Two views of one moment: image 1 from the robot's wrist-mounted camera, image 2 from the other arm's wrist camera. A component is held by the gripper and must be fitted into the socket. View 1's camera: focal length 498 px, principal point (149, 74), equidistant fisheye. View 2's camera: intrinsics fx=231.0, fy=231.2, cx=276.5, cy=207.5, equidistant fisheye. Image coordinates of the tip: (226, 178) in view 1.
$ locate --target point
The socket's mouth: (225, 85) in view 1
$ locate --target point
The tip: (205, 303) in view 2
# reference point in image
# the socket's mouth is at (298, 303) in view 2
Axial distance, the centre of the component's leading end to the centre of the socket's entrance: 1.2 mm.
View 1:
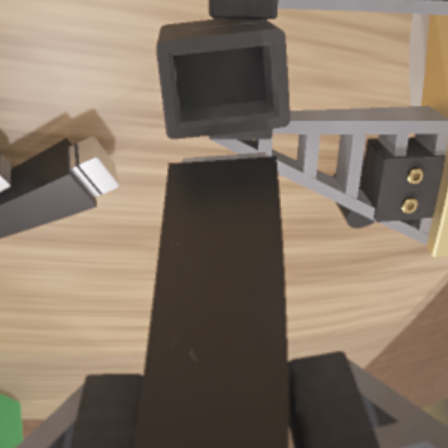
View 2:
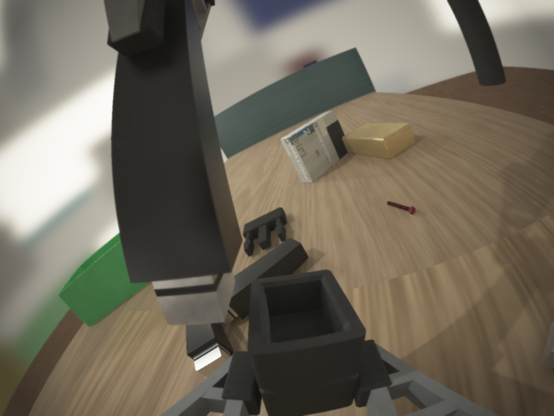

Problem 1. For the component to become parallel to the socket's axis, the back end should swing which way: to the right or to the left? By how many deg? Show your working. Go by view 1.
Tip at (226, 178)
50 mm back along its center line: (219, 386)
If it were straight, that would be at (264, 368)
The difference has a component of 48.8 px to the left
At about 9.11 px/mm, that's 48.8 / 9.11 = 5.4 mm
Its back end leans asin(5.4 / 50) = 6° that way, so its tip points to the right
=> right, 6 degrees
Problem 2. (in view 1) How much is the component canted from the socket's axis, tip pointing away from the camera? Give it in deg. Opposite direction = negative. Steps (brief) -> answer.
If it were straight, the component would be seen about 26° from end-on
It's seen about 29° from end-on
Its back end leans 29 - 26 = 3° further from the camera, so its tip points nearer to the camera
=> -3
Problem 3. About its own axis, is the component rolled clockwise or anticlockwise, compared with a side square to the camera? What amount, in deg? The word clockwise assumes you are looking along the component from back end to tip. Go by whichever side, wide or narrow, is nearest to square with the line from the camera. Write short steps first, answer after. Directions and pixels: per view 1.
Across its tip, its midline runs from (187, 181) to (264, 176)
Square to the camera, that would run from (187, 178) to (264, 178)
So it's rolled about 4° anticlockwise
=> anticlockwise, 4 degrees
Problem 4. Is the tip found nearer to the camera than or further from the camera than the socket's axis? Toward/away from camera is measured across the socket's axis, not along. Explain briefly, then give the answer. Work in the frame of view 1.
View 1: tip at (226, 178), socket at (225, 85)
View 2: tip at (205, 303), socket at (298, 303)
Let g be the gap along the axis, d the offset away from view 1's camera, and s the offset to the right in view 1
s ≈ -4.7 mm
In view 1 it looks 17.1 mm out along the axis: 0.27 g + 0.96 d + 0.09 s = 17.1
In view 2 it looks 0.7 mm out along the axis: 0.8 g - 0.16 d - 0.57 s = 0.7
Solving: g = 1.1 mm, d = 17.9 mm
=> further
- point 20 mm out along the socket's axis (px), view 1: (238, 119)
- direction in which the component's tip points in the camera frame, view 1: [0.14, -0.29, 0.95]
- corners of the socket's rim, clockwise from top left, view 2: (263, 284), (320, 276), (345, 327), (266, 340)
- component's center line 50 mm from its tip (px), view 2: (164, 61)
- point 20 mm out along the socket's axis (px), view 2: (289, 202)
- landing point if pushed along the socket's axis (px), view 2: (207, 308)
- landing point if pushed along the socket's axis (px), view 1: (225, 176)
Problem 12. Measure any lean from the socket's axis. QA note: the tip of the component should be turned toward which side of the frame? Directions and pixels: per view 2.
Left
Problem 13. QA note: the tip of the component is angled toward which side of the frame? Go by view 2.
Right
